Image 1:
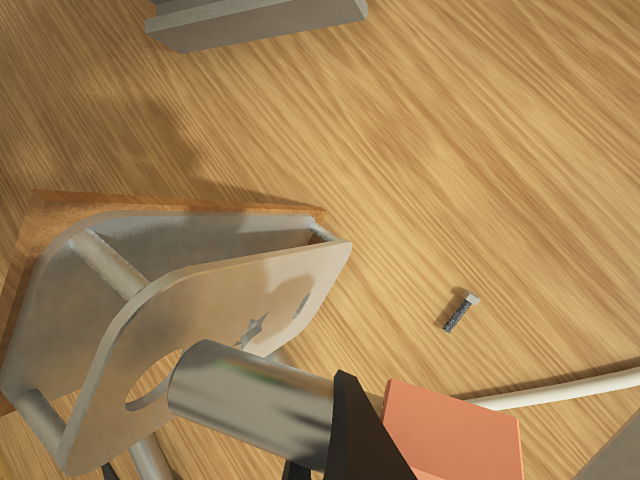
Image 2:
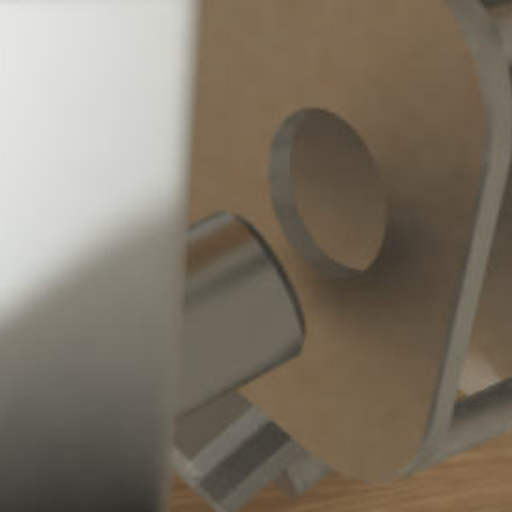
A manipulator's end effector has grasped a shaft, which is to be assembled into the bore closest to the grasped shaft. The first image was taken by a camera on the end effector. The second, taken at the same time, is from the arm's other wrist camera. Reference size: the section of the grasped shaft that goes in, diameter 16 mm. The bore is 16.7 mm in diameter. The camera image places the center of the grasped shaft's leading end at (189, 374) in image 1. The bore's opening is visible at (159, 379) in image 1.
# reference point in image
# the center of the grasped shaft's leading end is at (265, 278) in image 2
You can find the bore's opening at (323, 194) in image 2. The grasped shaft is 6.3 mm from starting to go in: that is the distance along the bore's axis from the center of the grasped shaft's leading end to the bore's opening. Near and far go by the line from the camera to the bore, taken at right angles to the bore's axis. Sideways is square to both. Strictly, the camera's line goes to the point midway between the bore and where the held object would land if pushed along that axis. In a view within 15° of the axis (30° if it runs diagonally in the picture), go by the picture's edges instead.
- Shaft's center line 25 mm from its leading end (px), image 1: (295, 412)
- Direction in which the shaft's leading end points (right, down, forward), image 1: [-0.95, -0.22, 0.24]
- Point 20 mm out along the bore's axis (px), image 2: (149, 251)
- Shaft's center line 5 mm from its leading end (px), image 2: (221, 303)
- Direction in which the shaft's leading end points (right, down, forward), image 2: [0.88, -0.47, 0.05]
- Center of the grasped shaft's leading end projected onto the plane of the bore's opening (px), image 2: (316, 260)
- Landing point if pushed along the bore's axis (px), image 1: (170, 355)
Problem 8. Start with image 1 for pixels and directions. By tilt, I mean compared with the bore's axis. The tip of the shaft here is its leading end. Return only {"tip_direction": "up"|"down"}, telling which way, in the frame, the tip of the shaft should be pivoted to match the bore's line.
{"tip_direction": "up"}
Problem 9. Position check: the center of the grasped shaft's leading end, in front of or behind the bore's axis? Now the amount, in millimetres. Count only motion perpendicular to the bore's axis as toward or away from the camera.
5.5 mm in front
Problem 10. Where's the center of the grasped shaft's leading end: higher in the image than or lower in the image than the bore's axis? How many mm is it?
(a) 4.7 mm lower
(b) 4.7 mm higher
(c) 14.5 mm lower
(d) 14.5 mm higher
b
